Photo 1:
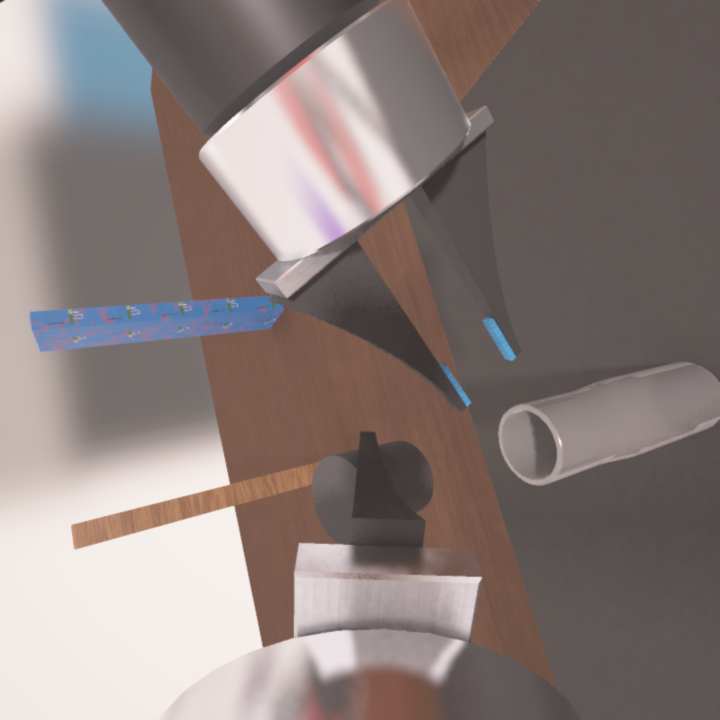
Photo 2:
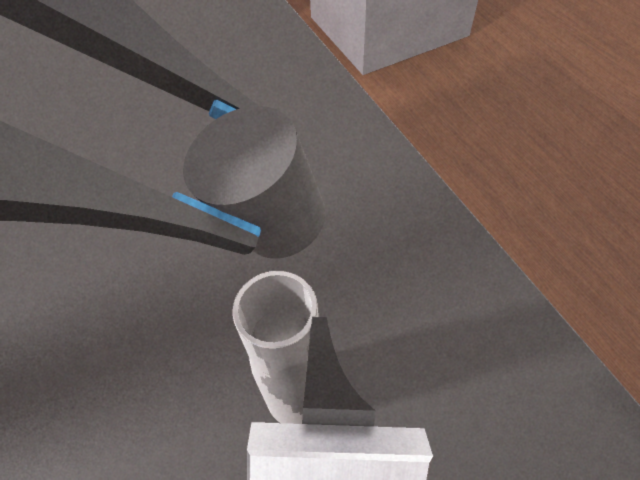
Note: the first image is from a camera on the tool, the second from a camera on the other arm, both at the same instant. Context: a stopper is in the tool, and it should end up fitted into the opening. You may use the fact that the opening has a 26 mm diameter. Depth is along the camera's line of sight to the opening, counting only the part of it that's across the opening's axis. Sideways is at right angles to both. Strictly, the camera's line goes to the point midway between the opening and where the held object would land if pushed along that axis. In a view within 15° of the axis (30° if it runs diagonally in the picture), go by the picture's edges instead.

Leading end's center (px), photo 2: [283, 219]
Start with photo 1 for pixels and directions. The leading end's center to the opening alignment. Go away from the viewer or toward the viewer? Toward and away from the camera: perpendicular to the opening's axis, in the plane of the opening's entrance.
Toward
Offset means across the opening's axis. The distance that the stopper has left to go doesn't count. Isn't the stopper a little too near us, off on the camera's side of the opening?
No
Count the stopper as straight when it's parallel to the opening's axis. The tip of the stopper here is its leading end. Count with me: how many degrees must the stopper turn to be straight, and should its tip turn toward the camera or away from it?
14.3 degrees, toward the camera.
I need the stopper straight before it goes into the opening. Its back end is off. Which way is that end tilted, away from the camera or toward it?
Toward the camera.
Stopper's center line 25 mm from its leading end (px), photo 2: [245, 162]
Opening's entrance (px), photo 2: [274, 307]
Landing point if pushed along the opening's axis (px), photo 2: [297, 301]
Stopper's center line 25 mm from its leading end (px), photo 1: [349, 497]
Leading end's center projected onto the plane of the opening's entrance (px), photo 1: [511, 444]
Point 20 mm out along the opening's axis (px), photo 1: [487, 457]
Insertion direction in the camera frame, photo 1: [0.86, -0.13, 0.49]
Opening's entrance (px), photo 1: [527, 445]
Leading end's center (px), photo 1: [405, 475]
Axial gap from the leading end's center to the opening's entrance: 49 mm
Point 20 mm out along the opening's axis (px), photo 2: [267, 279]
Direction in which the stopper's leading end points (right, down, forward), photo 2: [0.28, 0.47, 0.83]
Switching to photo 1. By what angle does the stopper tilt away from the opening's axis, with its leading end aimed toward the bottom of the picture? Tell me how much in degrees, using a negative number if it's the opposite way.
-3.6
